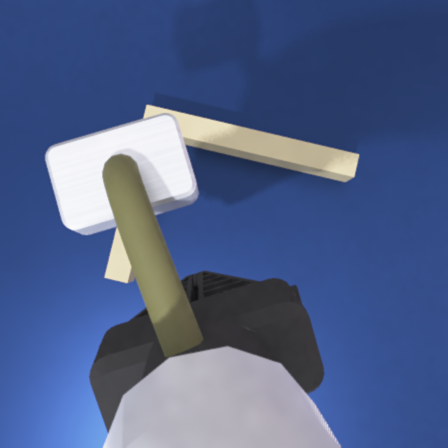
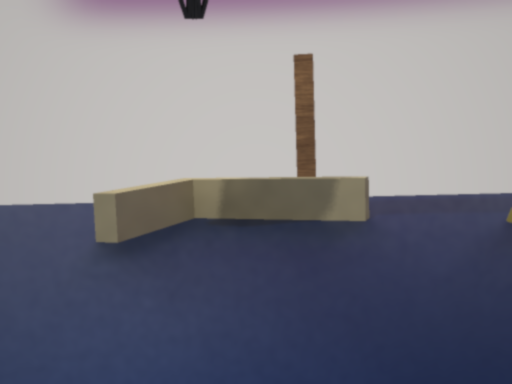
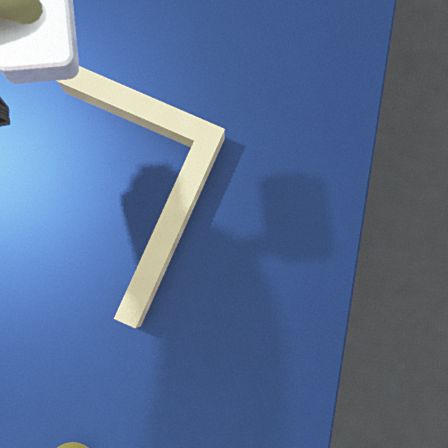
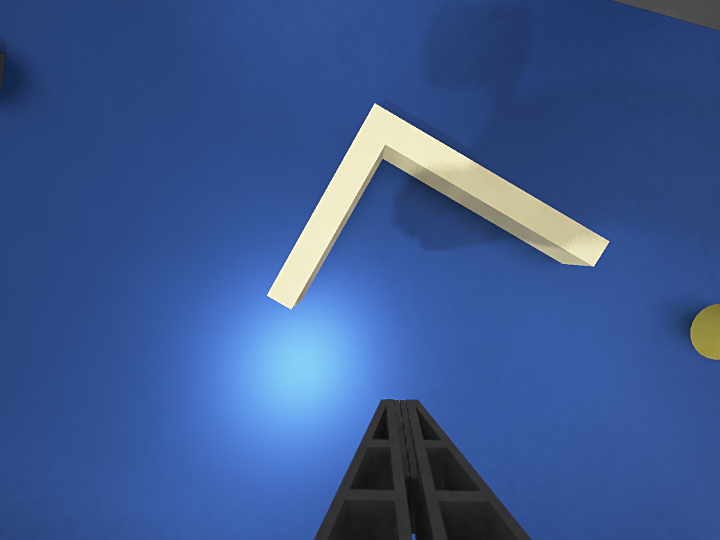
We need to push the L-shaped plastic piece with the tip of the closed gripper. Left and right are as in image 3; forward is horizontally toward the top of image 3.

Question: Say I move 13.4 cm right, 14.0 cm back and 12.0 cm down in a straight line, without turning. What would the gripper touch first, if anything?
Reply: Nothing
